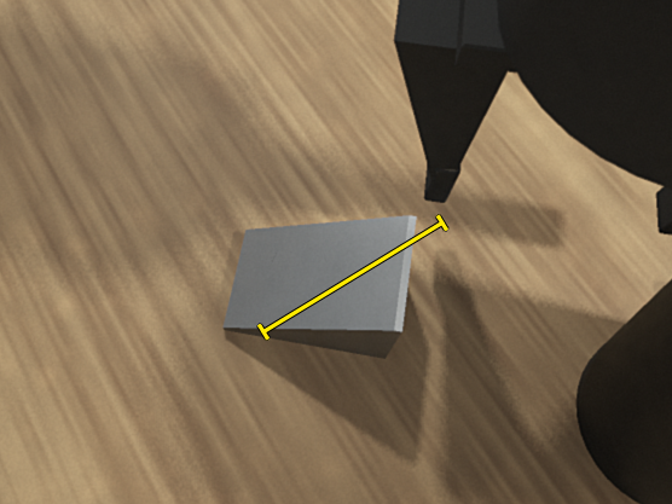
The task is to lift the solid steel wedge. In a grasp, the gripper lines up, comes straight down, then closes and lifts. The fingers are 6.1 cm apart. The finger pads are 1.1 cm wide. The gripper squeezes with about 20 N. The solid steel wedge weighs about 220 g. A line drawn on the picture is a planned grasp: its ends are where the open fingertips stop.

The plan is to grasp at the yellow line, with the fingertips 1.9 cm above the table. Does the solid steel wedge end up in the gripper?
No.
